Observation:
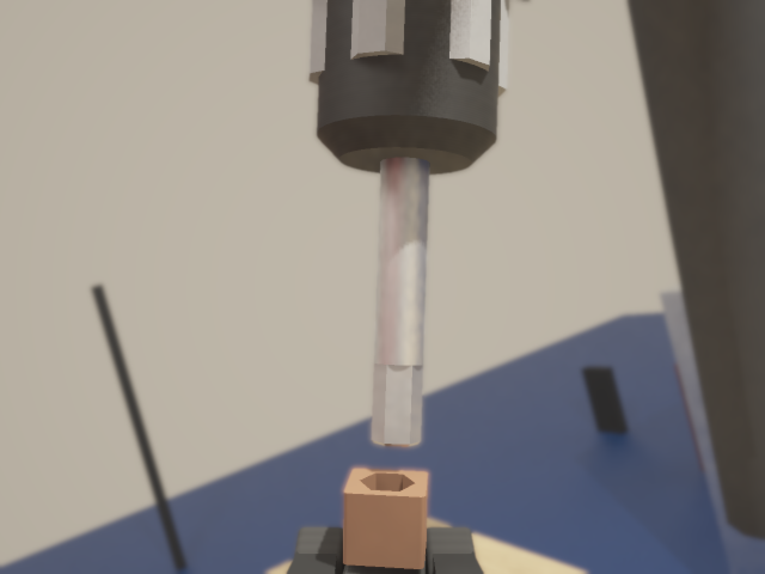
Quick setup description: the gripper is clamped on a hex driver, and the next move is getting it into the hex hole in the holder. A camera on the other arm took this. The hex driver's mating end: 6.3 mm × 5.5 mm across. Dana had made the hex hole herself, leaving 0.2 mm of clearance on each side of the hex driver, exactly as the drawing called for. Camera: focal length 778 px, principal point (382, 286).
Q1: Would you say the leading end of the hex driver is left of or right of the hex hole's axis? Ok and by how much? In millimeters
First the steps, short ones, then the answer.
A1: Tip at (395, 443), hex hole at (387, 481)
Gap along the axis ≈ 3.1 mm
Pushed straight in, it lands at (395, 468)
Its miss has a component of 7.7 px right
Scale that way ≈ 8.14 px/mm
Offset = 7.7 / 8.14 = 0.9 mm
Answer: Right, 0.9 mm
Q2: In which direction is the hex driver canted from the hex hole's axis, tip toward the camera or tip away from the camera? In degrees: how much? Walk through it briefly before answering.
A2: If it were straight, the hex driver would be seen about 72° from end-on
It's seen about 82° from end-on
Its rear end leans 82 - 72 = 10° away from the camera, so its tip points toward the camera
Answer: Toward, 10 degrees
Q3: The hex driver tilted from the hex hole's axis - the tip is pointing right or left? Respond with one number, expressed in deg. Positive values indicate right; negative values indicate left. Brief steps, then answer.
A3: Tip at (395, 443)
50 mm back along its center line: (409, 52)
If it were straight, that would be at (404, 33)
The difference has a component of 5.9 px right
At about 8.09 px/mm, that's 5.9 / 8.09 = 0.7 mm
Its rear end leans asin(0.7 / 50) = 1° that way, so its tip points left
Answer: -1
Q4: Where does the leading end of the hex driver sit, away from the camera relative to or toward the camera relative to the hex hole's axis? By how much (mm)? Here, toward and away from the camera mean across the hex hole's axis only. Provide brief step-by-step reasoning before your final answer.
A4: Tip at (395, 443), hex hole at (387, 481)
Gap along the axis ≈ 3.1 mm
Pushed straight in, it lands at (395, 468)
Its miss has a component of 14.0 px away from the camera
Scale that way ≈ 2.85 px/mm
Offset = 14.0 / 2.85 = 4.9 mm
Answer: Away, 4.9 mm
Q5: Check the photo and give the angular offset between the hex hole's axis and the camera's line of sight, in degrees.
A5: 70 degrees
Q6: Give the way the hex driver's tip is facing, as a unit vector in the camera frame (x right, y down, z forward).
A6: [-0.04, 1.00, -0.05]
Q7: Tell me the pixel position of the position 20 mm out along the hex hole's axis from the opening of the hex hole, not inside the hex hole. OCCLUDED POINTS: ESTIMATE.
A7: (390, 316)
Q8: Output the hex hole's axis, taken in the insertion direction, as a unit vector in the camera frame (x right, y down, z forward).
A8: [-0.02, 0.99, 0.11]
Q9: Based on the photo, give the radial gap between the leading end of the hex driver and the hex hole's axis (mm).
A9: 5.0 mm
